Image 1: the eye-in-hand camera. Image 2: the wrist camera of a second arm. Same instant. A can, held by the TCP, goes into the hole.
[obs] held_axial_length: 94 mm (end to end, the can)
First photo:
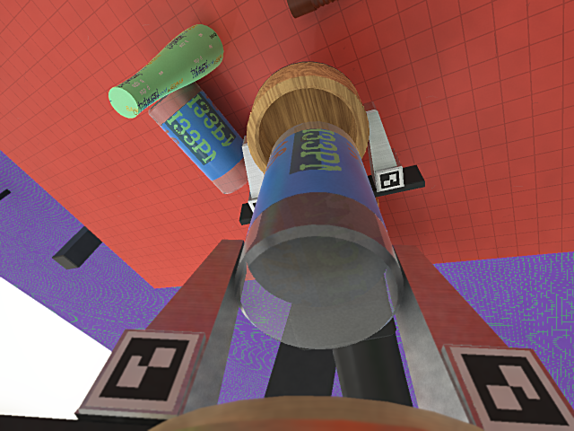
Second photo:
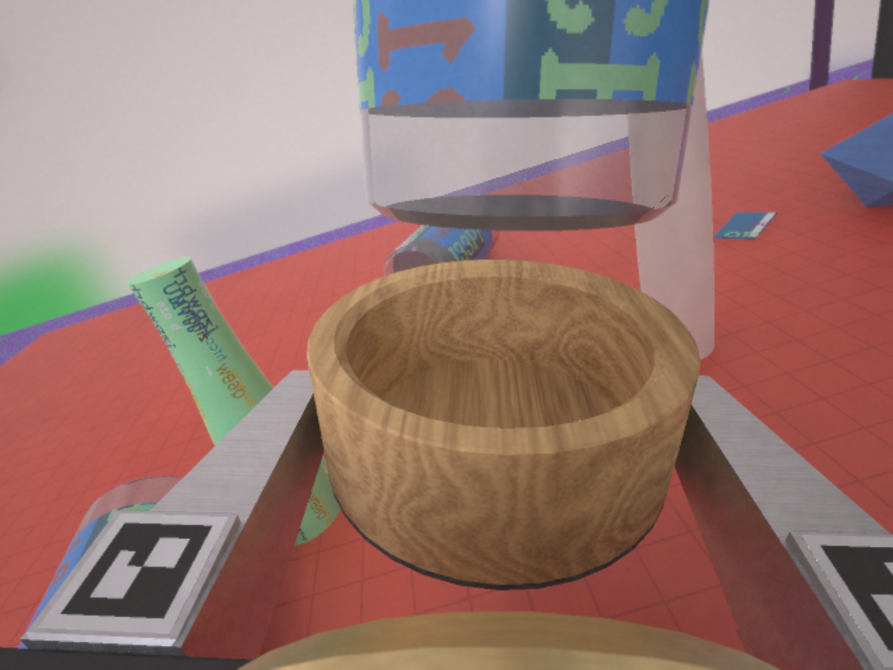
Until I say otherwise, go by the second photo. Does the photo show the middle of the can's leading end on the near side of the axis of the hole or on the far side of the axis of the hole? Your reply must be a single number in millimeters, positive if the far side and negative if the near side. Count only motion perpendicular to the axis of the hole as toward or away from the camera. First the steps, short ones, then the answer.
The second photo: leading end at (515, 208), hole at (496, 324)
The first photo: leading end at (314, 165), hole at (307, 139)
Let g be the gap along the axis, d the offset away from the second photo's camera, and s the offset to the right in the second photo
s ≈ 2.4 mm
In the second photo it looks 18.6 mm out along the axis: 0.89 g + 0.46 d - 0.01 s = 18.6
In the first photo it looks 13.1 mm out along the axis: 0.44 g - 0.89 d - 0.13 s = 13.1
Solving: g = 22.9 mm, d = -3.8 mm
So: -3.8

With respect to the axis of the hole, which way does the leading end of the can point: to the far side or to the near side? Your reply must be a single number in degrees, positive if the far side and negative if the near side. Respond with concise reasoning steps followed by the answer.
If it were straight, the can would be seen about 75° from end-on
It's seen about 83° from end-on
Its rear end leans 83 - 75 = 8° to the far side, so its leading end points to the near side
So: -8
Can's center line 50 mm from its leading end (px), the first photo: (315, 215)
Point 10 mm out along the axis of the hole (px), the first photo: (307, 148)
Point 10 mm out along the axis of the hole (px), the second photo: (498, 274)
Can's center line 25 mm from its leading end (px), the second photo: (522, 27)
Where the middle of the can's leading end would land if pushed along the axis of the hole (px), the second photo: (509, 334)
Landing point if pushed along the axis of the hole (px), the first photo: (312, 145)
